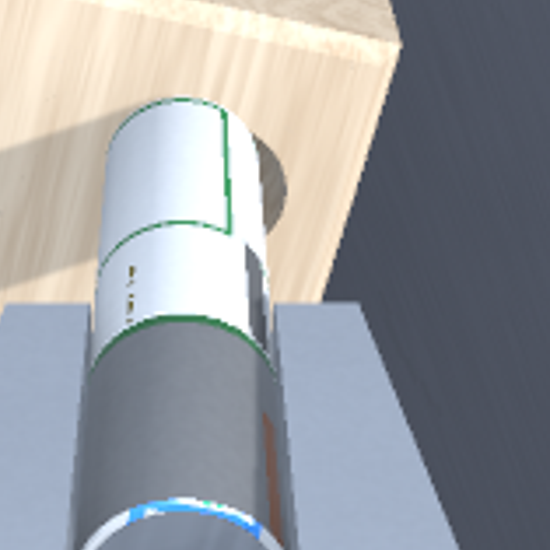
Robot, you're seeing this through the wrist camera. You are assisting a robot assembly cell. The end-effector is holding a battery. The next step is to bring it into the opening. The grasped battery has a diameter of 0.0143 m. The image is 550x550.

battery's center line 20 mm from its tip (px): (182, 296)
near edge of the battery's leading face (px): (181, 94)
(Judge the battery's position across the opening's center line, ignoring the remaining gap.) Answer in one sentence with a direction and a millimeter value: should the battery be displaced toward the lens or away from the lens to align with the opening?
It should be displaced 3.4 mm away from the lens.
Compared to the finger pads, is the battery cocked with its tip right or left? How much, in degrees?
0.0°
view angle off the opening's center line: 33.4°
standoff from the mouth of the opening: 0.2 mm
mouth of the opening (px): (207, 191)
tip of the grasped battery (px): (182, 161)
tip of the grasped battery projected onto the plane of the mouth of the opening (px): (182, 160)
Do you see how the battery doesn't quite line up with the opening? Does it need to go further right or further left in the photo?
It needs to go further right.
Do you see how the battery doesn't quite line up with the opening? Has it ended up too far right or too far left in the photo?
It's ended up too far left.
